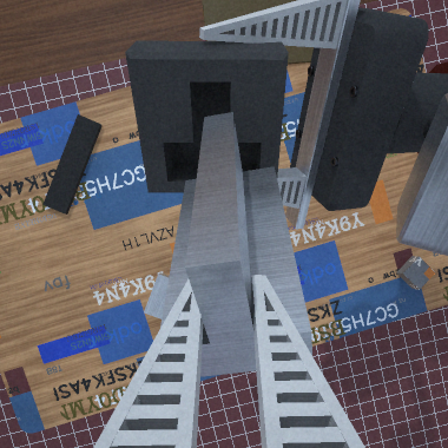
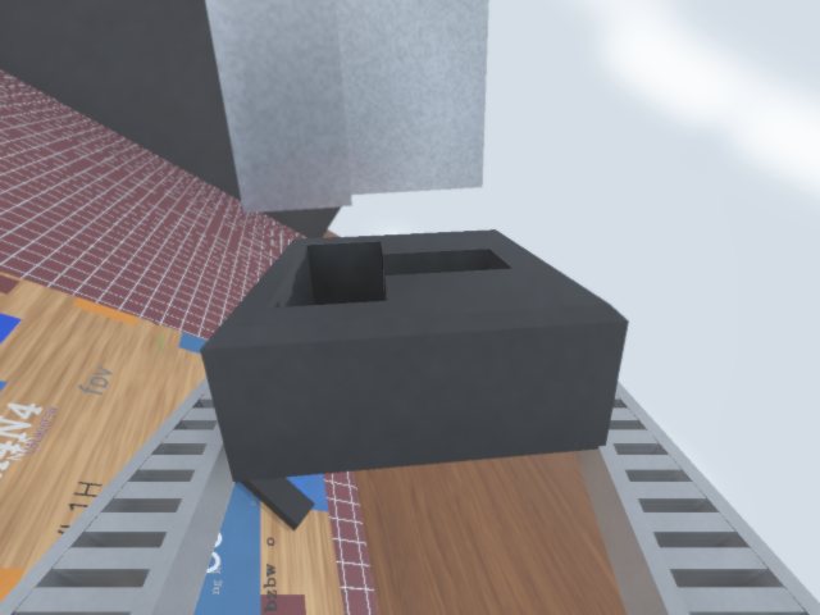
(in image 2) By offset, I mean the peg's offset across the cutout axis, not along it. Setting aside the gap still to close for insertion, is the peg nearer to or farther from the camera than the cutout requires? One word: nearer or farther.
nearer

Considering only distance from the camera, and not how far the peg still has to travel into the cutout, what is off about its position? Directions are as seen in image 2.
It is too close to the camera

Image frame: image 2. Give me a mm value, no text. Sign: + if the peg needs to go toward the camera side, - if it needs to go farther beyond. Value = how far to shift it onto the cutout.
-7

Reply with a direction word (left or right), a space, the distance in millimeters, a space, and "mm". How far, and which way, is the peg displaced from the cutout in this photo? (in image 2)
left 5 mm

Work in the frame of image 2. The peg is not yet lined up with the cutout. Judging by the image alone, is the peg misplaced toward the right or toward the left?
Toward the left

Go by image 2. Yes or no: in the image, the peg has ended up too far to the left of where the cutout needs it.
Yes
